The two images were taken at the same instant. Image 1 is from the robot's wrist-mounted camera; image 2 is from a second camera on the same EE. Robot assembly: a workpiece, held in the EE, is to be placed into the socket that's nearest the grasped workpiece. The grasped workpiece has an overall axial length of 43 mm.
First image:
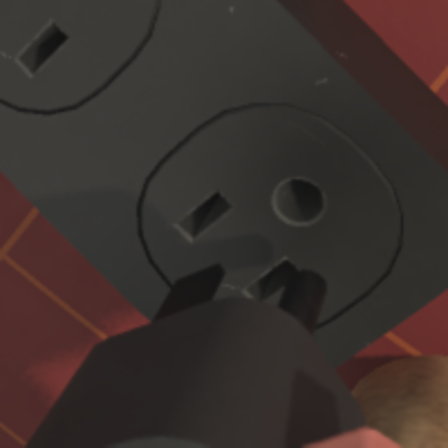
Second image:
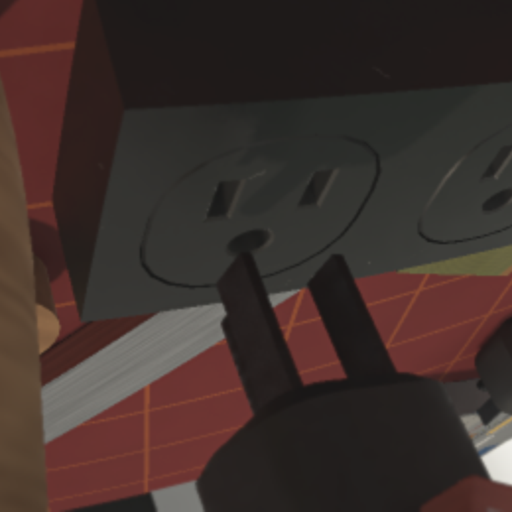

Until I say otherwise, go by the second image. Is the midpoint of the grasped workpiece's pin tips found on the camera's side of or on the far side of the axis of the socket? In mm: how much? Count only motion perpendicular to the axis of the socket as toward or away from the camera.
3.1 mm to the camera's side

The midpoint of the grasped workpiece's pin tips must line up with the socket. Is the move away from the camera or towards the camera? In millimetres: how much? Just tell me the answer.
3.1 mm away

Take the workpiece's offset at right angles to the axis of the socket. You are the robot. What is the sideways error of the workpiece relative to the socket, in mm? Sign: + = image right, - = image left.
-3.5 mm

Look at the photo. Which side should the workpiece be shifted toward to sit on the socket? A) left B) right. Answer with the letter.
B

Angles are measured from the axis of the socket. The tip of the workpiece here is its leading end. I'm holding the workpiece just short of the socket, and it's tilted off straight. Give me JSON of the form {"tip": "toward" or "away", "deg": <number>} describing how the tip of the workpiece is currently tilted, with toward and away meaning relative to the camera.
{"tip": "away", "deg": 2}

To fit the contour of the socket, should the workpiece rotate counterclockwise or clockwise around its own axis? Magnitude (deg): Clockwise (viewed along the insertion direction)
14 degrees counterclockwise

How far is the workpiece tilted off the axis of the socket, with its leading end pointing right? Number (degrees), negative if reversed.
+1
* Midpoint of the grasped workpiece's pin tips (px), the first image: [265, 300]
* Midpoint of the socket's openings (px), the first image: [266, 228]
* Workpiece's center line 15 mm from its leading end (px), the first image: [233, 376]
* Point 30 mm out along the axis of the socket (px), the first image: [201, 359]
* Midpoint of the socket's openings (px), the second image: [261, 218]
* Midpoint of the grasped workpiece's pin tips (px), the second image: [259, 290]
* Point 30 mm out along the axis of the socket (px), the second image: [350, 428]
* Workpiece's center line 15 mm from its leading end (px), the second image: [302, 401]
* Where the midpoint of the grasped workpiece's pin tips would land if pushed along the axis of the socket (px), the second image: [231, 217]
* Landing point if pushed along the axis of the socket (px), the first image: [283, 257]
